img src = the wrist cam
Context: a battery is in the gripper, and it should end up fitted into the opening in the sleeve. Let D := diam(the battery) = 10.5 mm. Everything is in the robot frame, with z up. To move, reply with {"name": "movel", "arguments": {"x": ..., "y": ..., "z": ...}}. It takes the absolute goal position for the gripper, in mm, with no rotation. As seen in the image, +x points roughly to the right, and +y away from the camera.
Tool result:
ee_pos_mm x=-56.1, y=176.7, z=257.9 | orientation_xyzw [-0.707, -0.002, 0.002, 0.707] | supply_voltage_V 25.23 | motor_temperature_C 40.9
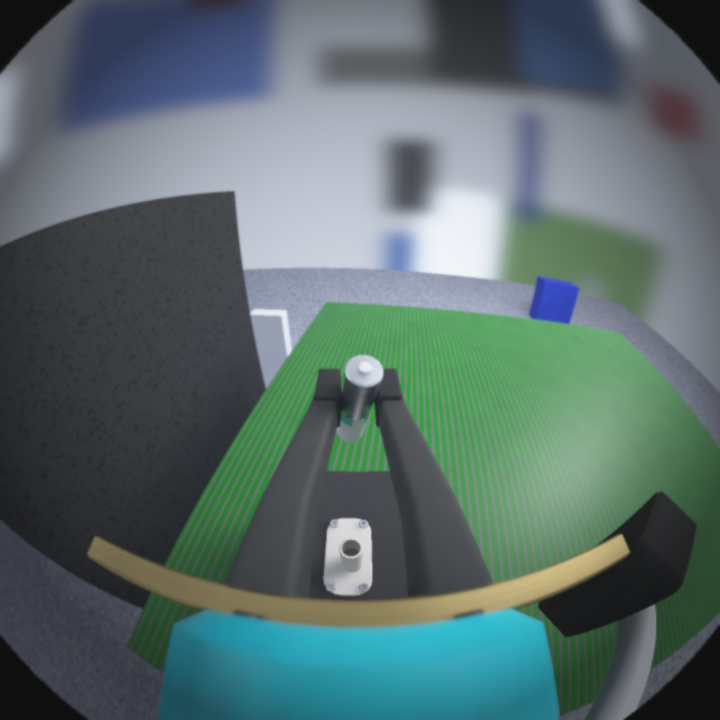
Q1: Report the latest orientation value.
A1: [-0.707, -0.002, 0.002, 0.707]
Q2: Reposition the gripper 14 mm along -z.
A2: {"name": "movel", "arguments": {"x": -56.1, "y": 176.7, "z": 243.9}}
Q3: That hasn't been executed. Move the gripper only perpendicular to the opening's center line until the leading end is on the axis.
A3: {"name": "movel", "arguments": {"x": -57.0, "y": 156.1, "z": 257.9}}
